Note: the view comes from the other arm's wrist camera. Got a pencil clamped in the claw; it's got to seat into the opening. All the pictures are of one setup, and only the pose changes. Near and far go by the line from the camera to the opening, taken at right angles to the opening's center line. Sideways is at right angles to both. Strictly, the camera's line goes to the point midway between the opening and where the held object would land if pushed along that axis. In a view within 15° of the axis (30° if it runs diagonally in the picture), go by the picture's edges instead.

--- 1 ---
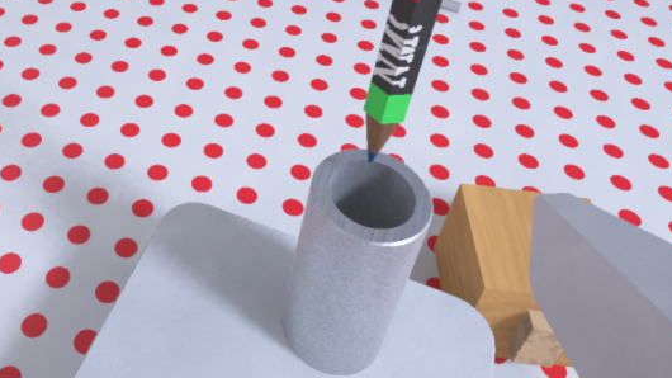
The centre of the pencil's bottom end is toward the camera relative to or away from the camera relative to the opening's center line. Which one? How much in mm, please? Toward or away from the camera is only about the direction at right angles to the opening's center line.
2.5 mm away
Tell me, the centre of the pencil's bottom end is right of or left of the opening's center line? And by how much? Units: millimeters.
1.9 mm left
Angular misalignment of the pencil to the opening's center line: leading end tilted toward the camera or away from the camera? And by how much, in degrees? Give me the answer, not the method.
0 deg
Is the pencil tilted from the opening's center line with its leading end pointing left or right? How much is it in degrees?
0 deg
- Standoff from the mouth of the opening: 5.1 mm

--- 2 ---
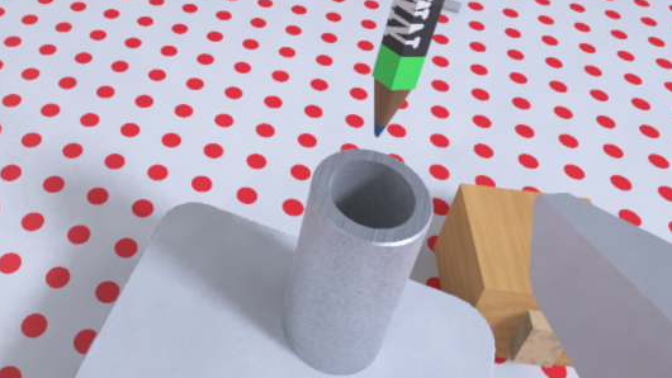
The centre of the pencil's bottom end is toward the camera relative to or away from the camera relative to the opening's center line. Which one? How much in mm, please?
1.3 mm toward
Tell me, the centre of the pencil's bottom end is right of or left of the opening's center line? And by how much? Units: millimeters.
2.0 mm left
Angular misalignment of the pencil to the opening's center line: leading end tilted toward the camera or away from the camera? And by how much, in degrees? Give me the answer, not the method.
3 deg toward
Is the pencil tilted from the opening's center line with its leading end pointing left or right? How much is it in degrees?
1 deg left
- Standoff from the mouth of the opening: 15.2 mm

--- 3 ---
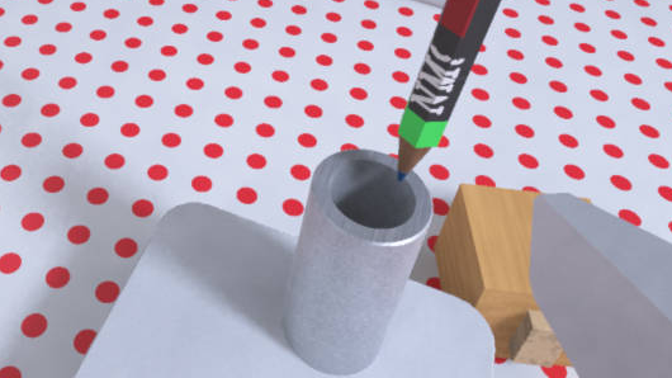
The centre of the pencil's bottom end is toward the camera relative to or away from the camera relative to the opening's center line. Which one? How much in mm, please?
5.3 mm away
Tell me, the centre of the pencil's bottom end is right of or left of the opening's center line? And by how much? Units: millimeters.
3.8 mm right
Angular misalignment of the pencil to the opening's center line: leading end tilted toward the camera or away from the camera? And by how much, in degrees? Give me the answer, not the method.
1 deg away
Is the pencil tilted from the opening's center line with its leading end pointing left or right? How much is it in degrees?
2 deg left
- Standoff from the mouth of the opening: 0.2 mm

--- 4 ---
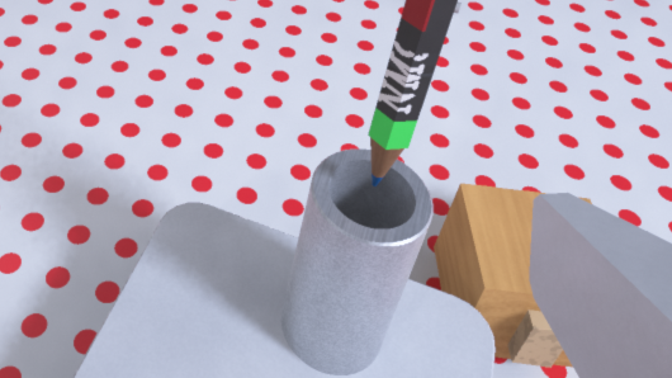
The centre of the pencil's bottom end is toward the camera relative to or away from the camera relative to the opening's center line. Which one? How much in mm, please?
0.0 mm
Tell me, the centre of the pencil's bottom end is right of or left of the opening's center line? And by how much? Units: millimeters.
0.0 mm
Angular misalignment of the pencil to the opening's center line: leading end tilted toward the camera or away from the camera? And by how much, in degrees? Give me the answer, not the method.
0 deg
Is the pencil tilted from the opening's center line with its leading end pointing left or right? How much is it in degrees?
0 deg
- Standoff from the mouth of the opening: 2.3 mm

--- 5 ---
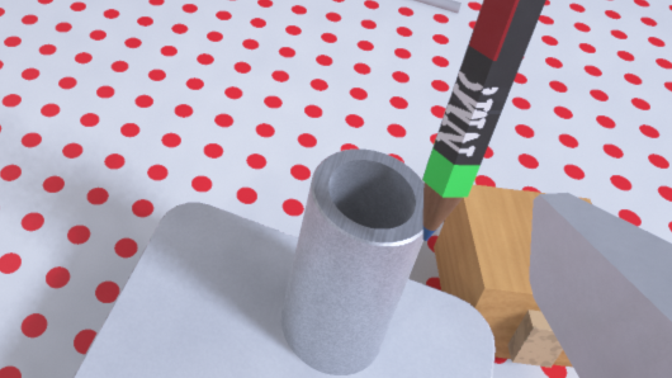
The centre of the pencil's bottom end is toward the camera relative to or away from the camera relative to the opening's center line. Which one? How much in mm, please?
10.1 mm toward
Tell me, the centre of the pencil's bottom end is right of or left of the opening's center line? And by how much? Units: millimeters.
10.5 mm right
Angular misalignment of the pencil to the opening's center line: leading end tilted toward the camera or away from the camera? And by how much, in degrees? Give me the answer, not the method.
5 deg toward
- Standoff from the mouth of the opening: 5.8 mm

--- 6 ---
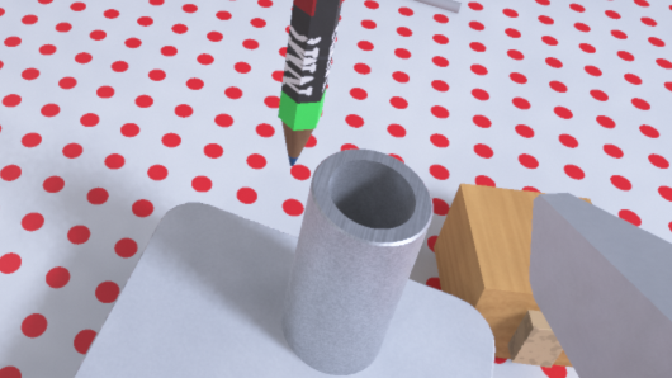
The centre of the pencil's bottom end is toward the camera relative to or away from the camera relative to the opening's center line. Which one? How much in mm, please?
0.3 mm away
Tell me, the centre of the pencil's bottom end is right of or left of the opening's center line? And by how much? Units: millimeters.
15.0 mm left
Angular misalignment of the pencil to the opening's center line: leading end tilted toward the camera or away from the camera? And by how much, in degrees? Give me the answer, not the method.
2 deg away
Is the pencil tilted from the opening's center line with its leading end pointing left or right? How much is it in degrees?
1 deg right
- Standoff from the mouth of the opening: 0.9 mm

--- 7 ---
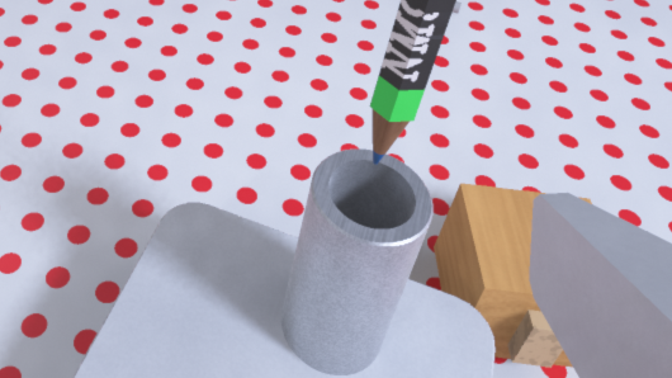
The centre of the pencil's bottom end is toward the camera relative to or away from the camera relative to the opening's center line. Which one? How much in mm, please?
5.6 mm toward
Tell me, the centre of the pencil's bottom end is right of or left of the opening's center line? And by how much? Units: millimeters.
0.9 mm left
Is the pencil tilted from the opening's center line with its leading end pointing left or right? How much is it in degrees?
1 deg left
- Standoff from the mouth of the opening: 13.4 mm

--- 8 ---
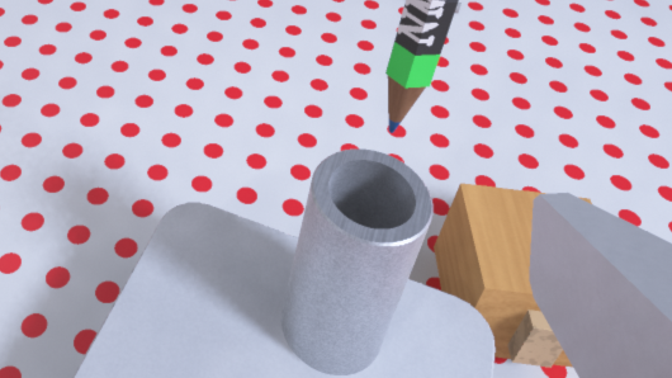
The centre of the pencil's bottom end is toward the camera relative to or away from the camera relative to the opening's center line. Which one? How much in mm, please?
0.9 mm toward
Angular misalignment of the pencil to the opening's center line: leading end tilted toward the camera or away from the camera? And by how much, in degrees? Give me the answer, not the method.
0 deg
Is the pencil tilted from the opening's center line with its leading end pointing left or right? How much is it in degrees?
0 deg
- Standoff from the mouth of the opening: 16.8 mm
